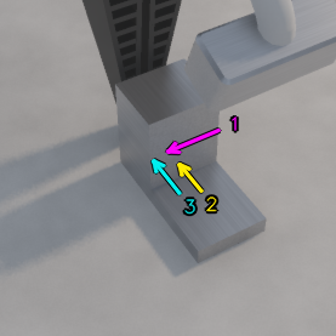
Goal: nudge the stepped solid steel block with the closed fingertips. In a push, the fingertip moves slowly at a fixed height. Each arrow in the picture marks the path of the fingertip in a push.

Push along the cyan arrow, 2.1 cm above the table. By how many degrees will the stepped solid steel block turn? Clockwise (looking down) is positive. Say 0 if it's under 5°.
6
